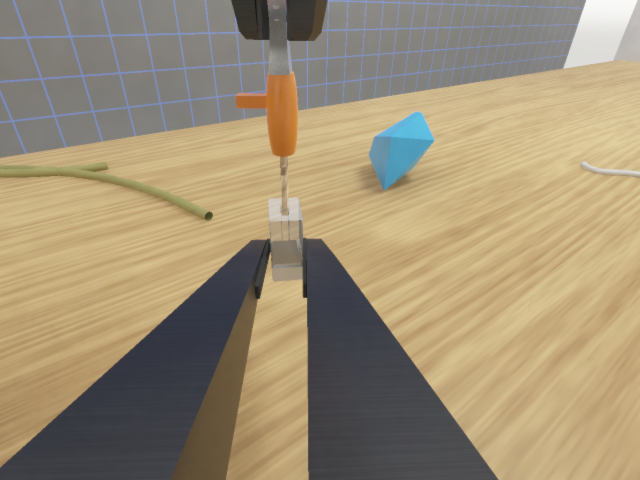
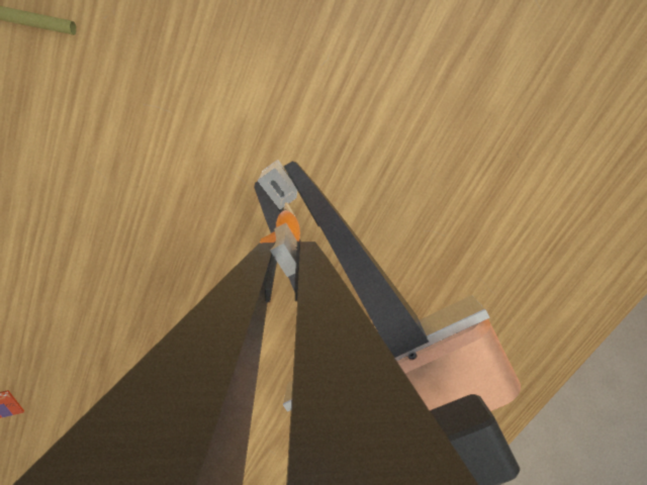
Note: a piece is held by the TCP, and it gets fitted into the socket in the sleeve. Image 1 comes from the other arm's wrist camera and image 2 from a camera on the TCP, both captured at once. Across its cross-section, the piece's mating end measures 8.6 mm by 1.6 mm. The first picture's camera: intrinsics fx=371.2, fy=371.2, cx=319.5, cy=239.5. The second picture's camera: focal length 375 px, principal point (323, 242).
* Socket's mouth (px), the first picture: (284, 208)
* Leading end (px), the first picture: (285, 202)
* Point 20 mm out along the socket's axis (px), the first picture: (282, 149)
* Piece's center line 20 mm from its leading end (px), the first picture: (283, 135)
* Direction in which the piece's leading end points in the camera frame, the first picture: [-0.02, 0.87, 0.50]
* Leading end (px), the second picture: (290, 210)
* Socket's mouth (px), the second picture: (277, 189)
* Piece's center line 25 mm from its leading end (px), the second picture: (288, 228)
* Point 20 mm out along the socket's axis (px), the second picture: (274, 200)
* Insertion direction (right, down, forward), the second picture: [-0.05, -0.37, 0.93]
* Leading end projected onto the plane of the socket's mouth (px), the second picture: (290, 206)
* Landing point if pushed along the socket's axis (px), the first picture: (286, 223)
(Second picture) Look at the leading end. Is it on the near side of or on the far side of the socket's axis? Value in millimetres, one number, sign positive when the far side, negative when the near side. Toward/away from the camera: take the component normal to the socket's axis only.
7
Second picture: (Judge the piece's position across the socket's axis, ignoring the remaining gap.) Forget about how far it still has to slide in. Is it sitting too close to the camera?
No
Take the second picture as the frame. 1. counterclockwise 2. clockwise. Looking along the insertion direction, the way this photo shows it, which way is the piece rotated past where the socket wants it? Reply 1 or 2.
2
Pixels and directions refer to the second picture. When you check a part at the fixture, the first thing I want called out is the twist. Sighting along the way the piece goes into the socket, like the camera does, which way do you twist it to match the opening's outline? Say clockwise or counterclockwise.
counterclockwise
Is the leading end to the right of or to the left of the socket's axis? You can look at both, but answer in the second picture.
Right
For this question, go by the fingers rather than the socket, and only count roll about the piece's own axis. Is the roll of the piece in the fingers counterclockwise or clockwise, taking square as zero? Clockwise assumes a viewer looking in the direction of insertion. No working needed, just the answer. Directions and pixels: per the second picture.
Counterclockwise
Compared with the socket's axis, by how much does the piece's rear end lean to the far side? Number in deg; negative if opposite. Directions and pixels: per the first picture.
0
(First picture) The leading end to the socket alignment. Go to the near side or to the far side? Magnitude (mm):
10 mm to the far side
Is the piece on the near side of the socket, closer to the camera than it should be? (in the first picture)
Yes
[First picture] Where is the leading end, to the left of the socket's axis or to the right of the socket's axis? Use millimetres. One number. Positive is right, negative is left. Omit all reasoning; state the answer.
0
